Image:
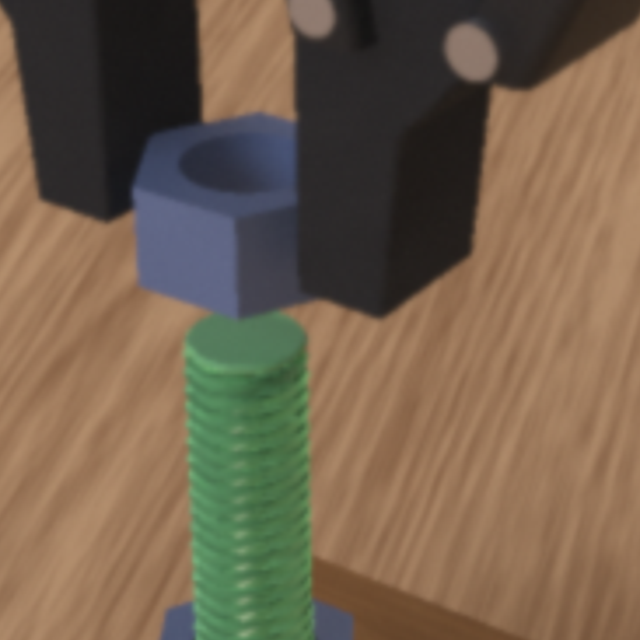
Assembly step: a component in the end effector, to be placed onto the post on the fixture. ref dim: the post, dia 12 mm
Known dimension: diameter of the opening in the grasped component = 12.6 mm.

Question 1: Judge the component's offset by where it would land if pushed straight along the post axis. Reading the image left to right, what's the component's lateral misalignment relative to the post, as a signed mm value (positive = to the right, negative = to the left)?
+0.6 mm
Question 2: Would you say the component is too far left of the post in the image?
No
